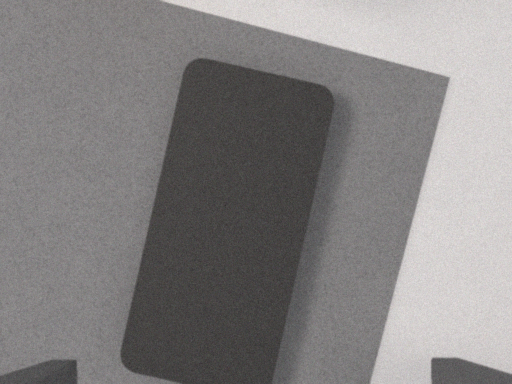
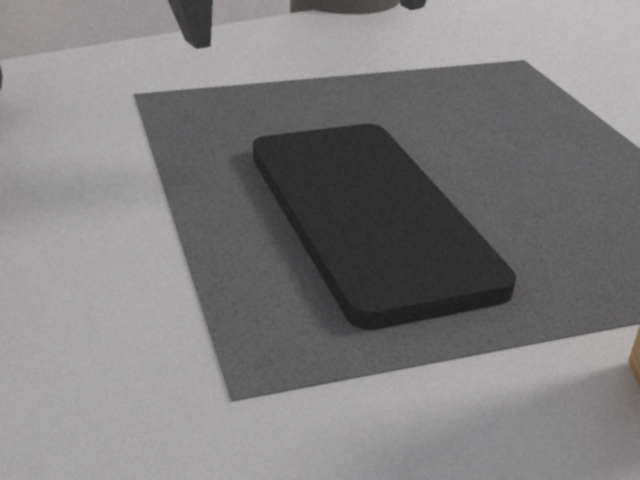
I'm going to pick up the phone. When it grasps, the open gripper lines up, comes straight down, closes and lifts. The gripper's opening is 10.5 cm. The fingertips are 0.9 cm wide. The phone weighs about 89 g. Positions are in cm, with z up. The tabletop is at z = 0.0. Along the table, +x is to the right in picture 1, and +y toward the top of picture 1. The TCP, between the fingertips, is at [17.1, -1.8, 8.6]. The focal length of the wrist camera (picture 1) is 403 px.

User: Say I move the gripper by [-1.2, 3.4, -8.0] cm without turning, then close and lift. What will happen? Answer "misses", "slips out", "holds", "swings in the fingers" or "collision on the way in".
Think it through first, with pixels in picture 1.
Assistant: Open fingertips: [123, 233] and [335, 232]
Their height above the table: 0.6 cm
Way in: clear.
The fingers overlap it by 0.3 cm from their tips.
Width at the pads: 7.9 cm
Once gripped, the pads press on it about 15° from head-on.
Weight: about 89 g
Center of mass: [228, 227], 0.3 cm horizontally from the middle of where it's gripped
The pads can hold that.
Answer: holds

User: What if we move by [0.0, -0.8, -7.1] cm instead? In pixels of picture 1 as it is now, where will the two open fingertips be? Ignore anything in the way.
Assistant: [143, 322] and [365, 321]
